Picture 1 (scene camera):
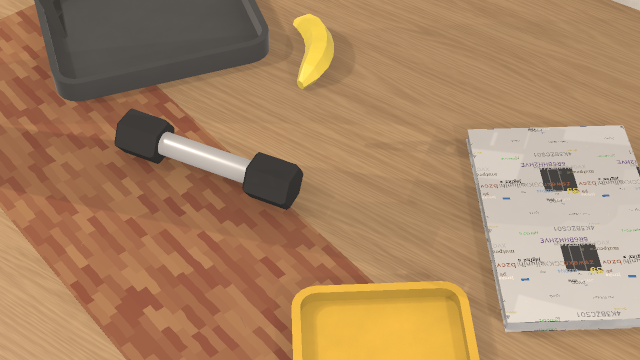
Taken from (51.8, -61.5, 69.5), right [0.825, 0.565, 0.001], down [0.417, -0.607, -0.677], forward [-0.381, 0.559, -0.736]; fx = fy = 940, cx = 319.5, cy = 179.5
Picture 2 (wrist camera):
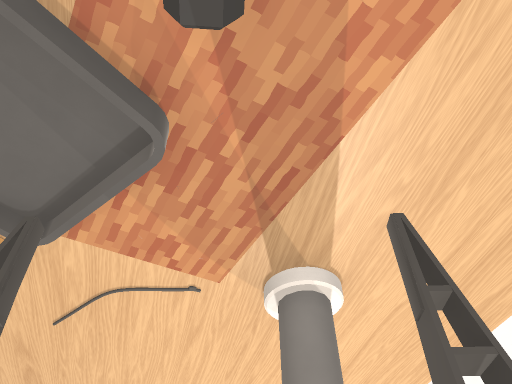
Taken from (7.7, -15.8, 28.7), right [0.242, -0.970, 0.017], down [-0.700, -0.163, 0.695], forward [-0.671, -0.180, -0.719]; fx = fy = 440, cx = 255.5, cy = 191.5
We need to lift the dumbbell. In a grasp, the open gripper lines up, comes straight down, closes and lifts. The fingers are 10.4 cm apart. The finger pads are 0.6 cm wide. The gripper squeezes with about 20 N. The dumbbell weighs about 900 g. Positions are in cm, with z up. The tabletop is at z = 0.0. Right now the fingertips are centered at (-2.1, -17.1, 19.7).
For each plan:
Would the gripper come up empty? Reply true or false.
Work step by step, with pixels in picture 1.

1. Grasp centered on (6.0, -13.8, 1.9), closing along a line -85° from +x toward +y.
Open fingertips: (180, 190) and (237, 125)
Their height above the table: 1.9 cm
Way in: clear.
The fingers overlap it by 1.4 cm from their tips.
Width at the pads: 2.3 cm
Once gripped, the pads press on it head-on.
Weight: about 900 g
Center of mass: (207, 158), 0.1 cm horizontally from the middle of where it's gripped
The pads can hold that.
Answer: false
